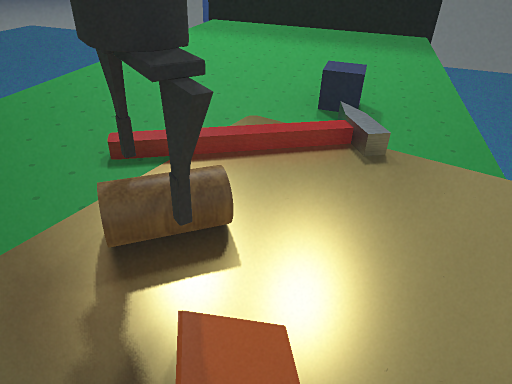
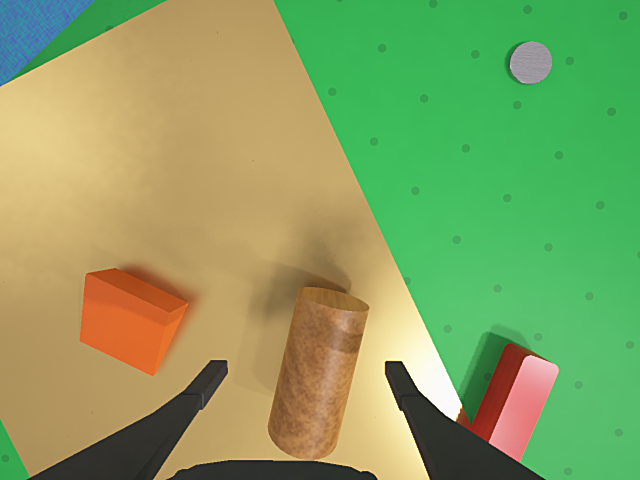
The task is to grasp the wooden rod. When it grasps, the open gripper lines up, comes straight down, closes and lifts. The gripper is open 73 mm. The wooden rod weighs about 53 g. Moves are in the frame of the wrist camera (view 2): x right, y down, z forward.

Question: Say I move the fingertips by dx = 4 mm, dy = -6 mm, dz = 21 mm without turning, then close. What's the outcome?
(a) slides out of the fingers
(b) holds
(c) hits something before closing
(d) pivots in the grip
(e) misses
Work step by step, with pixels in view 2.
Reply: Open fingertips: (247, 338) and (382, 339)
Their height above the table: 19 mm
Way in: clear.
The fingers overlap it by 20 mm from their tips.
Width at the pads: 39 mm
Once gripped, the pads press on it about 10° from head-on.
Weight: about 53 g
Center of mass: (318, 364), 14 mm horizontally from the middle of where it's gripped
The pads can hold that.
Answer: b

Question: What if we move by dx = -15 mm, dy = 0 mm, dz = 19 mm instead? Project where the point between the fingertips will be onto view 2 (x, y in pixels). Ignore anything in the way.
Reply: (278, 350)

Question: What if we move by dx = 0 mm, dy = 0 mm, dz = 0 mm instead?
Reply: (305, 367)

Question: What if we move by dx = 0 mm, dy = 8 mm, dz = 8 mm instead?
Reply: (306, 376)

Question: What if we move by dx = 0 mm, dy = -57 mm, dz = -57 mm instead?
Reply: (294, 248)

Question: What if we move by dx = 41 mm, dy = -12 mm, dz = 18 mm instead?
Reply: (385, 328)
